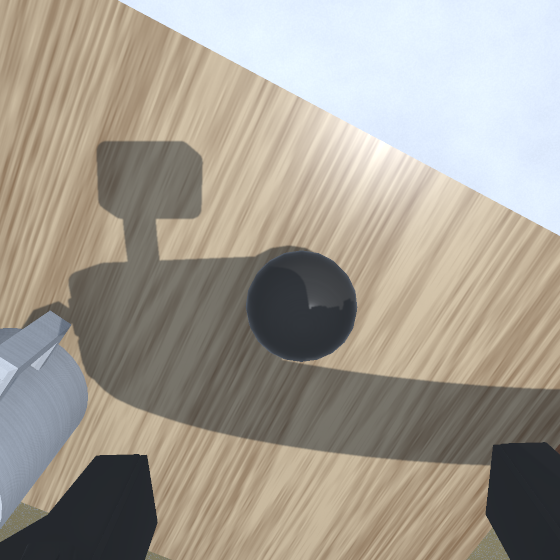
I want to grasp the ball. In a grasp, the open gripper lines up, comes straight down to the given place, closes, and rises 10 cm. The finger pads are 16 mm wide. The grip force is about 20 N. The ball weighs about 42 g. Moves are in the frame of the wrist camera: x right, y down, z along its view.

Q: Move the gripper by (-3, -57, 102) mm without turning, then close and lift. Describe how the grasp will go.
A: The fingers miss it, and close on air.
